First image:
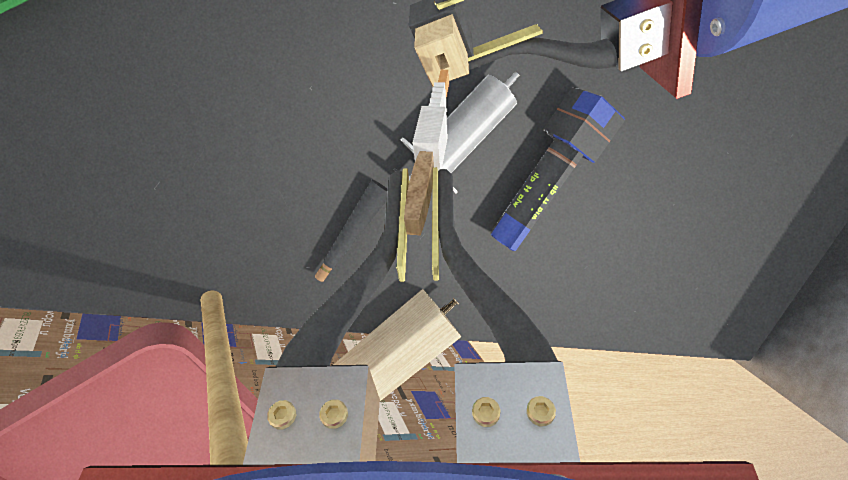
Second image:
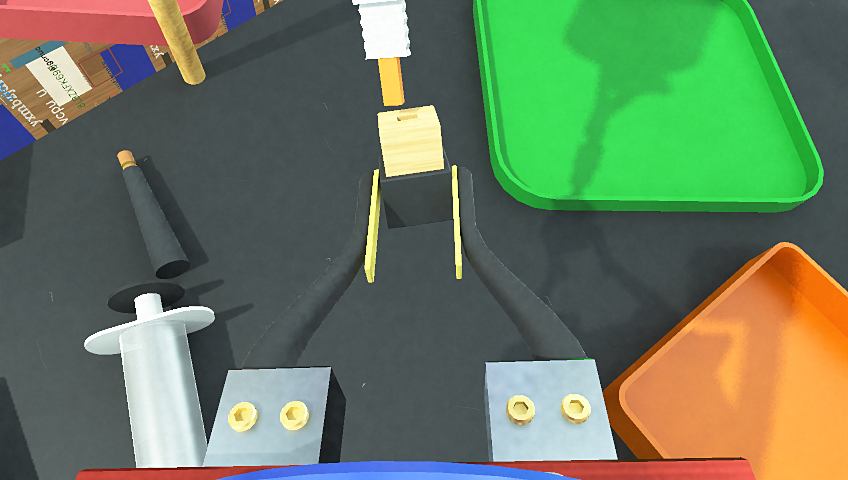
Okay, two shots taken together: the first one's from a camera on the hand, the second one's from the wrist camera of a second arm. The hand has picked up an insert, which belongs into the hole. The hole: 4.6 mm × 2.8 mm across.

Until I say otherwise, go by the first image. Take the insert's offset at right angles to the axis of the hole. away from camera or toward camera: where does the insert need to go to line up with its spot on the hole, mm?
toward camera, 2.3 mm

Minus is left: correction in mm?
-0.7 mm

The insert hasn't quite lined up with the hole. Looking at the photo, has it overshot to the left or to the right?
It has overshot to the right.

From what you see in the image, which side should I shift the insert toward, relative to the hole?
The left

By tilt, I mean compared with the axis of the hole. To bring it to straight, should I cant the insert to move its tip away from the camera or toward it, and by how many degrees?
Tip away from the camera, 2°

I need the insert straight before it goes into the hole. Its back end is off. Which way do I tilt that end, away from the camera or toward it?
Toward the camera.

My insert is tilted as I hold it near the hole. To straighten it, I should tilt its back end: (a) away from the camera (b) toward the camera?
b

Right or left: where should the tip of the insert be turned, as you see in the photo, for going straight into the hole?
left

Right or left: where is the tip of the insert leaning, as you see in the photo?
right

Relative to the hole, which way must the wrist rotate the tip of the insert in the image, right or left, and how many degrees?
Left, 8 degrees

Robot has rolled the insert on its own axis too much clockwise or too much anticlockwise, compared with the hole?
clockwise

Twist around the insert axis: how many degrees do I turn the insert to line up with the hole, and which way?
18°, counterclockwise

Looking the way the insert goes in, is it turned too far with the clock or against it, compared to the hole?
With it
